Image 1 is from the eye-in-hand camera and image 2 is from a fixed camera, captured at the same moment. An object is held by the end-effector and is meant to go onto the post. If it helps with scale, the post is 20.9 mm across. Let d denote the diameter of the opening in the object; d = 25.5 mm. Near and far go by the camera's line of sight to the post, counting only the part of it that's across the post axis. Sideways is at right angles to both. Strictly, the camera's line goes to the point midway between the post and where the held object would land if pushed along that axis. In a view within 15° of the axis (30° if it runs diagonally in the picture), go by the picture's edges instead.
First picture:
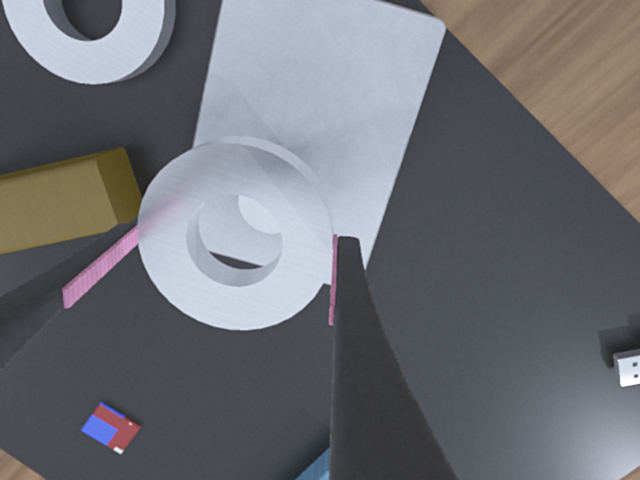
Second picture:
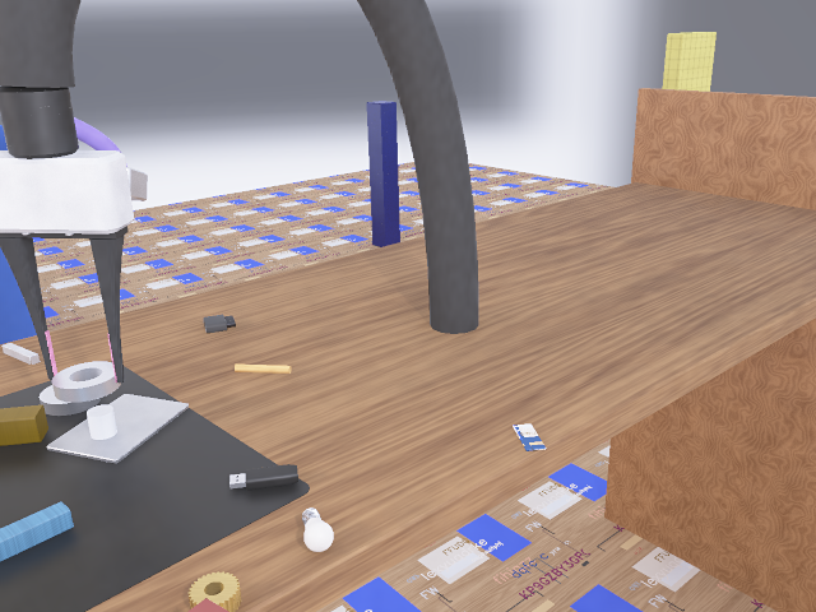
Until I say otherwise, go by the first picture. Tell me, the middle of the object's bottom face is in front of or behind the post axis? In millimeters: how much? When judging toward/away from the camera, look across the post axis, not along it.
3.8 mm behind
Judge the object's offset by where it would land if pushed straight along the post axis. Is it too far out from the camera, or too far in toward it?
Too far out from the camera, 3.8 mm.
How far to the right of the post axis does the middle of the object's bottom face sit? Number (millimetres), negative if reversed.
-3.6
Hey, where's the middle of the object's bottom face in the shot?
(243, 227)
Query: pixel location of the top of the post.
(271, 202)
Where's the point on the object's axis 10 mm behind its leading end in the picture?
(235, 239)
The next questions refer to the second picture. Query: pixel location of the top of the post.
(99, 410)
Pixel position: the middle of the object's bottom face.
(88, 387)
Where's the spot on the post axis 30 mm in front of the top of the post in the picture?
(93, 378)
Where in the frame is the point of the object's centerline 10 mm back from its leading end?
(86, 376)
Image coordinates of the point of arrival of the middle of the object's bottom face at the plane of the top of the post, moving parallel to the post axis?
(93, 411)
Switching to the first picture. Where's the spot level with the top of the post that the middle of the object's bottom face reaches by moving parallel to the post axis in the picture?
(255, 206)
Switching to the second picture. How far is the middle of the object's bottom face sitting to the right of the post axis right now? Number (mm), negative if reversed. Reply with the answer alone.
-5.1
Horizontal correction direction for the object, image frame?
right
